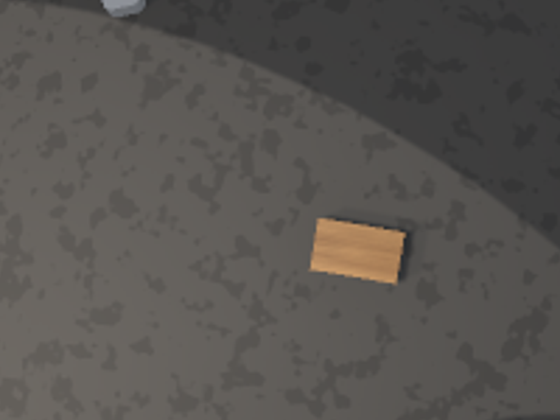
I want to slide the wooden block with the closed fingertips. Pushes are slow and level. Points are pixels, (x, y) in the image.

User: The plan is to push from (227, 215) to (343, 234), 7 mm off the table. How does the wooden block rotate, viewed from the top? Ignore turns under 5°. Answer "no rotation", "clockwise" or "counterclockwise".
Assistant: clockwise
